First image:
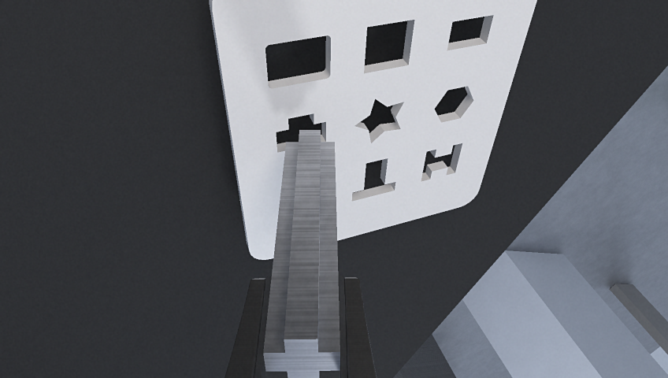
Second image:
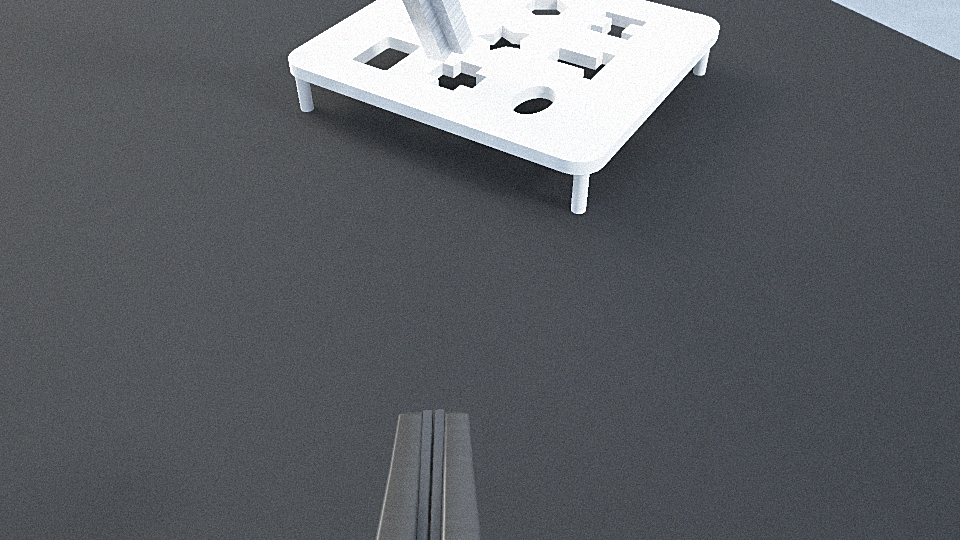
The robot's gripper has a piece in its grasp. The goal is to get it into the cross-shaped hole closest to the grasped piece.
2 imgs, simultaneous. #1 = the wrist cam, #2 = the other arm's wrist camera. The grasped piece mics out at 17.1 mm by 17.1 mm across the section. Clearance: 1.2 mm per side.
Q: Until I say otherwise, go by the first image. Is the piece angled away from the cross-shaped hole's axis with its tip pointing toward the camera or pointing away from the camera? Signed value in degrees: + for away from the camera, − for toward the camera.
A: 13
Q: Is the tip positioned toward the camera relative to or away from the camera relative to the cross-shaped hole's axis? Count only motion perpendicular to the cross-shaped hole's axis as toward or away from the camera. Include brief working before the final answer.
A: The first image: tip at (310, 150), cross-shaped hole at (301, 137)
The second image: tip at (448, 43), cross-shaped hole at (456, 75)
Let g be the gap along the axis, d the offset away from the first image's camera, and s the offset to the right in the first image
s ≈ 0.7 mm
In the first image it looks 5.6 mm out along the axis: 0.66 g + 0.75 d = 5.6
In the second image it looks 11.0 mm out along the axis: 0.87 g - 0.13 d + 0.47 s = 11.0
Solving: g = 11.8 mm, d = -2.9 mm
Answer: Toward
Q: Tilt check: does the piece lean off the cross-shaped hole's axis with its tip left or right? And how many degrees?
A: 16° right
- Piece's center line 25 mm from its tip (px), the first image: (309, 194)
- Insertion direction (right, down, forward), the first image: [-0.35, -0.66, 0.67]
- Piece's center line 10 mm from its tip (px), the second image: (439, 21)
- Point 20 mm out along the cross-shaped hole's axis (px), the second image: (455, 23)
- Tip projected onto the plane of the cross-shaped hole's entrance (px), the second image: (449, 73)
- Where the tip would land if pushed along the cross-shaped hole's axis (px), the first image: (300, 131)
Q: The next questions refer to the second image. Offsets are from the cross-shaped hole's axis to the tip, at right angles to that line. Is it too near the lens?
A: No
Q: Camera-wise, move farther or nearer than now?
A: Nearer
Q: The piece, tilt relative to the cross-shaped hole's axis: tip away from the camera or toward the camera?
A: Away
